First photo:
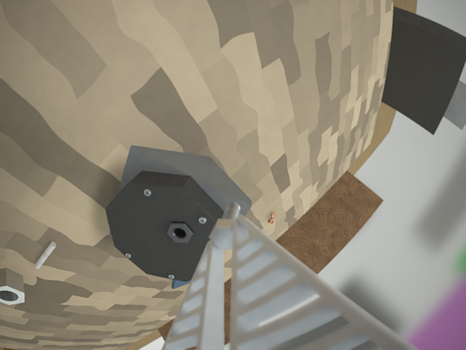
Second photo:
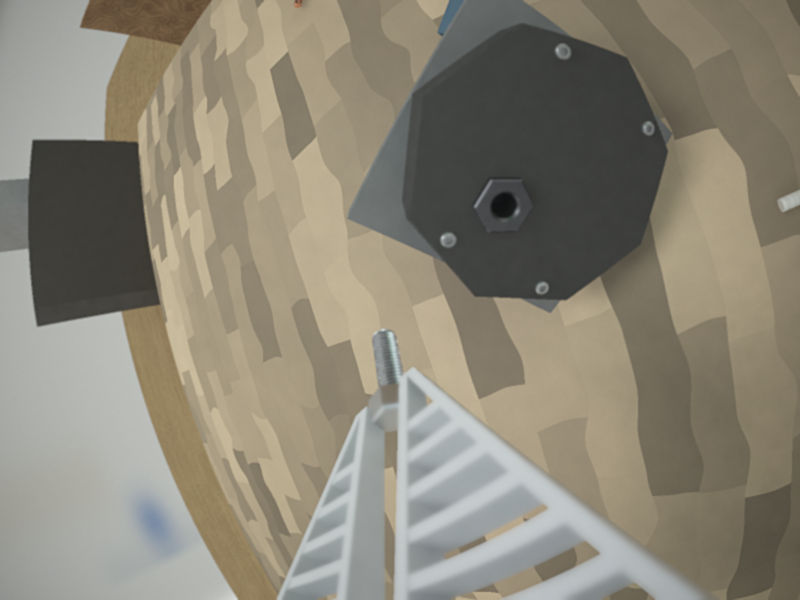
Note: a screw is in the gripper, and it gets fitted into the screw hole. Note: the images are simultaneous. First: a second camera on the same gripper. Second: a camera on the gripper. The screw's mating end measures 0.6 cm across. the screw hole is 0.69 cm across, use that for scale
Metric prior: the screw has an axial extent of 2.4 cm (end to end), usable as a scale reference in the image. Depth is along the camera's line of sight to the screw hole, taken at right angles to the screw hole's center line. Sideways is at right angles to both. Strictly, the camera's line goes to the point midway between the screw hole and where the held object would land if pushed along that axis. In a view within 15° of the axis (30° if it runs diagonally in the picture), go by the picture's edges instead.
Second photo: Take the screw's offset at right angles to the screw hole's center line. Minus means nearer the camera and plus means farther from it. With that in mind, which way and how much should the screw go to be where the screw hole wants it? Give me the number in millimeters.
-13.6 mm

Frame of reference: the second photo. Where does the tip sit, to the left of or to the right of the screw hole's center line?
left

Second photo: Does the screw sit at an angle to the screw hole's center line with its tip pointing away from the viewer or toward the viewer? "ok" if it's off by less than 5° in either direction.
toward

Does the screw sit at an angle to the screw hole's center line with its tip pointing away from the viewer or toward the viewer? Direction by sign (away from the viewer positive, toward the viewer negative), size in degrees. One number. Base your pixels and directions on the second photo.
-7
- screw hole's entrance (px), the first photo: (179, 233)
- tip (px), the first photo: (233, 208)
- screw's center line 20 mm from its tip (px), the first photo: (225, 233)
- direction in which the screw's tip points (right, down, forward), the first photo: [0.13, -0.29, 0.95]
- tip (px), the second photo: (383, 337)
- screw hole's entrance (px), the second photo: (505, 206)
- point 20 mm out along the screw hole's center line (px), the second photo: (536, 238)
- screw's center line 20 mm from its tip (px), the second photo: (395, 404)
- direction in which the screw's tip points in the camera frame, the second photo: [-0.15, -0.61, 0.78]
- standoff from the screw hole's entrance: 14.7 mm
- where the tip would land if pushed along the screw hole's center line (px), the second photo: (381, 304)
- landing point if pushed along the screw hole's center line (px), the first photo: (235, 192)

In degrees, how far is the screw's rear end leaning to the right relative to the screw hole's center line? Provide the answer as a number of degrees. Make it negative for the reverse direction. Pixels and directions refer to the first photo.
-6
